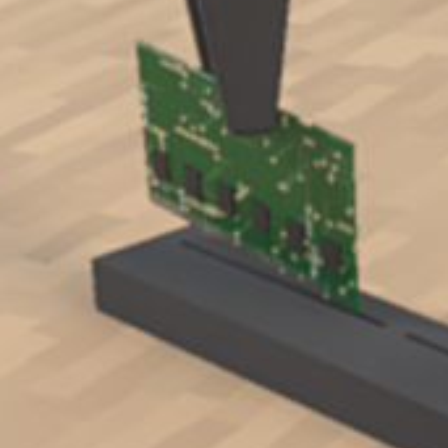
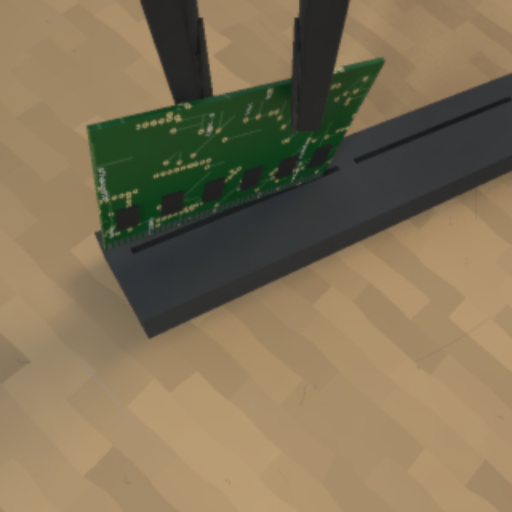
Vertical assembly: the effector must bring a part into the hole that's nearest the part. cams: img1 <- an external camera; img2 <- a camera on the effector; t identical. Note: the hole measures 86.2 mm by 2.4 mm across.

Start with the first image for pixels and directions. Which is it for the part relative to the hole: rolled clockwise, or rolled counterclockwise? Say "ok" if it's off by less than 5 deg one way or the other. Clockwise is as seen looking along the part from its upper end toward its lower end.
ok

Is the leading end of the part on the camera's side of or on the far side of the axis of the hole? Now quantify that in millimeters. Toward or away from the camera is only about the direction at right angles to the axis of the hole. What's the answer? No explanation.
5.8 mm to the far side

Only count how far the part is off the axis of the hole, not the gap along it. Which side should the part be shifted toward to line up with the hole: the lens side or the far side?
the lens side

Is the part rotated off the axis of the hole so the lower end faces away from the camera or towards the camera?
Away

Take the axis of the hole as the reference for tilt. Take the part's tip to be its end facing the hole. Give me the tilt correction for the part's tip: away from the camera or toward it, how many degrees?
Toward the camera, 8.1°

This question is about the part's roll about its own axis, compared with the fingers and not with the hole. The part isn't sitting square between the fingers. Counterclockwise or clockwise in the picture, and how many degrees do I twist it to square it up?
Clockwise, 30.1°
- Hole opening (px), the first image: [277, 281]
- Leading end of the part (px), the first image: [250, 254]
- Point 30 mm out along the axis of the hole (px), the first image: [271, 176]
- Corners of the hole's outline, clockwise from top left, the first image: [178, 243], [185, 240], [385, 323], [378, 326]
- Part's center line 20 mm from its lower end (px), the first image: [246, 189]
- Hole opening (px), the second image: [242, 206]
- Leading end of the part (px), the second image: [223, 208]
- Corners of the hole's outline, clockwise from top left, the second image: [133, 247], [334, 166], [337, 171], [136, 252]
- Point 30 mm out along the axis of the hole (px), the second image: [249, 142]
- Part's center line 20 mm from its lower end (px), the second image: [234, 169]
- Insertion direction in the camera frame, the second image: [-0.14, 0.30, 0.94]
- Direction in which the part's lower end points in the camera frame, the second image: [-0.28, 0.27, 0.92]
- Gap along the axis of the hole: 6.0 mm
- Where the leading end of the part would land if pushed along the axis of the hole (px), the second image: [223, 219]
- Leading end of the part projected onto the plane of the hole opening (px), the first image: [251, 274]
